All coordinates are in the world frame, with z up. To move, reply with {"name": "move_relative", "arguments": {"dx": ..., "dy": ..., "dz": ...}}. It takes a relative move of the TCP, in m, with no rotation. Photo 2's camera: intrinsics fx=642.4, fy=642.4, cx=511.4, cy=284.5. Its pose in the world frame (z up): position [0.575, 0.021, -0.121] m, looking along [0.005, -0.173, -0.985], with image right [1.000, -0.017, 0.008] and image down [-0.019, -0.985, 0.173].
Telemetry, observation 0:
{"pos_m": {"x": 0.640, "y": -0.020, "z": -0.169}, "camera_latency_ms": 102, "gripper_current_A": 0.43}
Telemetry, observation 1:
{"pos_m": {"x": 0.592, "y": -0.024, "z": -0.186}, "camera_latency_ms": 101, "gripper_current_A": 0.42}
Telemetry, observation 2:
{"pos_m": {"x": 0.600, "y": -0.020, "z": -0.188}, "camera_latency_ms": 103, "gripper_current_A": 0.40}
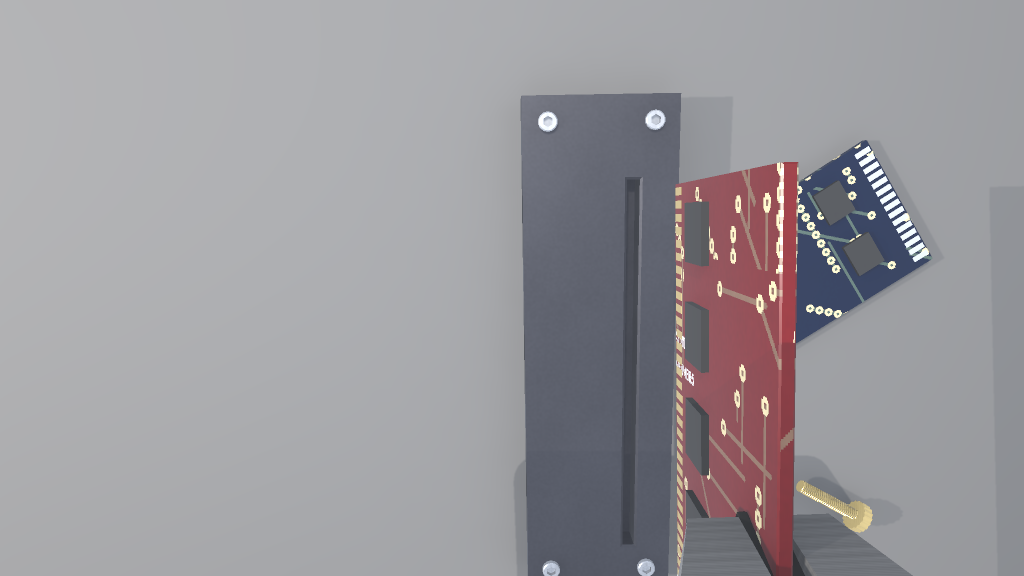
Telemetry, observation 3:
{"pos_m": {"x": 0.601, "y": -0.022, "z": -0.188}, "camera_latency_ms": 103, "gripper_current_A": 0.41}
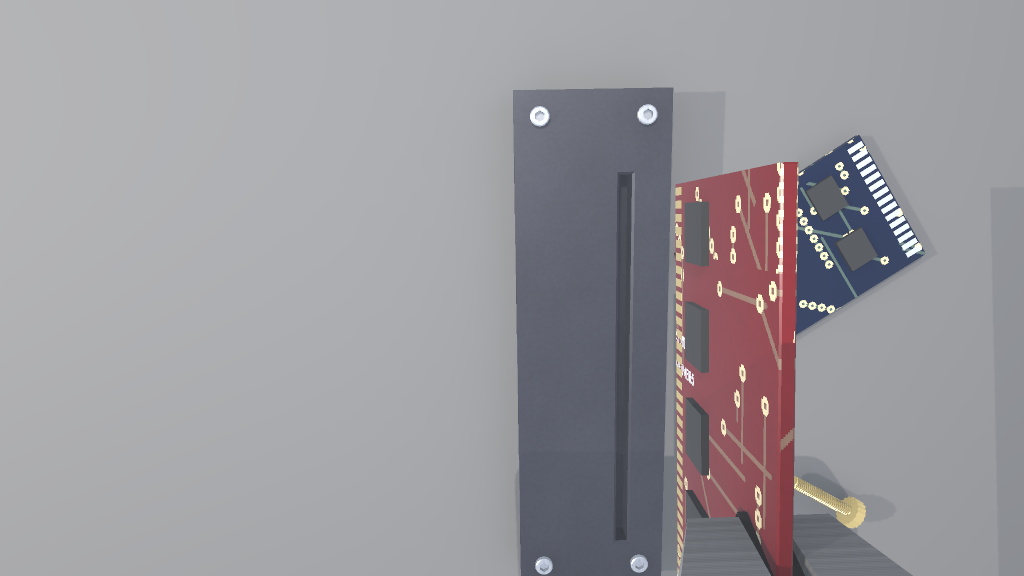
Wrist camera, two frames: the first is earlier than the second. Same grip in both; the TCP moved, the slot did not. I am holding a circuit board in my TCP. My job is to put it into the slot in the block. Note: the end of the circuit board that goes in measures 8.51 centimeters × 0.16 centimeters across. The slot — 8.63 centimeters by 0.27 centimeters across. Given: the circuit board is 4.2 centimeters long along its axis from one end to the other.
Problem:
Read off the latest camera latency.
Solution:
103 ms
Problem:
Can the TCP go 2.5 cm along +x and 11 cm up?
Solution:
{"name": "move_relative", "arguments": {"dx": 0.025, "dy": 0.000, "dz": 0.110}}
